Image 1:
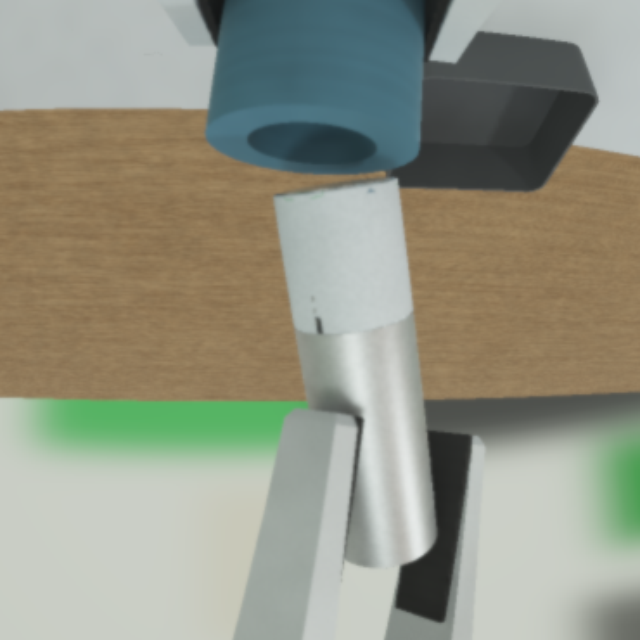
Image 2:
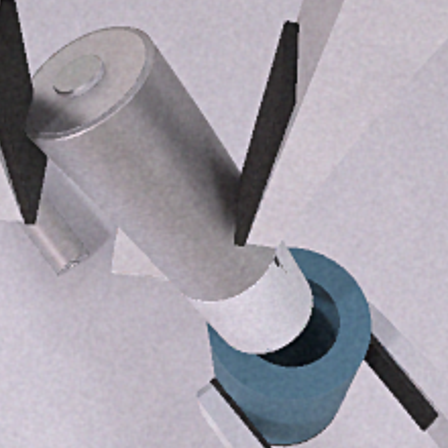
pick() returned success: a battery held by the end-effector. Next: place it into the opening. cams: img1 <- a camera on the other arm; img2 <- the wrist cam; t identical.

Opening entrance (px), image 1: [311, 145]
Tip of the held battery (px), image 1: [334, 184]
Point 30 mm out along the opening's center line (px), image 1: [297, 328]
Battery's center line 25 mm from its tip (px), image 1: [354, 327]
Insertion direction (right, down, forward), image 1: [0.06, -1.00, 0.04]
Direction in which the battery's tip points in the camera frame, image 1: [-0.13, -0.95, -0.27]
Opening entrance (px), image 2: [289, 319]
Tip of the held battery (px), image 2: [263, 308]
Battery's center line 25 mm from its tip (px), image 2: [216, 245]
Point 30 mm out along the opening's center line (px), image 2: [298, 257]
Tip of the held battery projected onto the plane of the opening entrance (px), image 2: [263, 318]
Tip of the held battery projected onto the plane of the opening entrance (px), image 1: [337, 153]
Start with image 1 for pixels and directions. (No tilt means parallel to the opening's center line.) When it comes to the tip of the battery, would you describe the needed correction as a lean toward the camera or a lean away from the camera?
Away
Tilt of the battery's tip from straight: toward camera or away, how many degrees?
Toward, 17°
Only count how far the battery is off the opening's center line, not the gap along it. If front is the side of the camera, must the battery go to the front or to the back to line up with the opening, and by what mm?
To the front, 3.6 mm.
